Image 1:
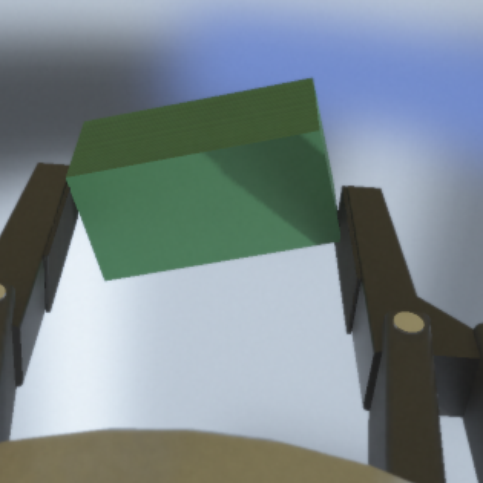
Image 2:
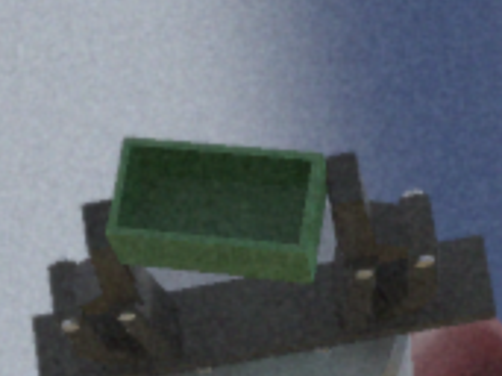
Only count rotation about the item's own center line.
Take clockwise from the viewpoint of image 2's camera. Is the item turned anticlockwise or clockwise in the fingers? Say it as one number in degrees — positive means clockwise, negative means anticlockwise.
+17
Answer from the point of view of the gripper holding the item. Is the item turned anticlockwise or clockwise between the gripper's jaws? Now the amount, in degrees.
17° anticlockwise
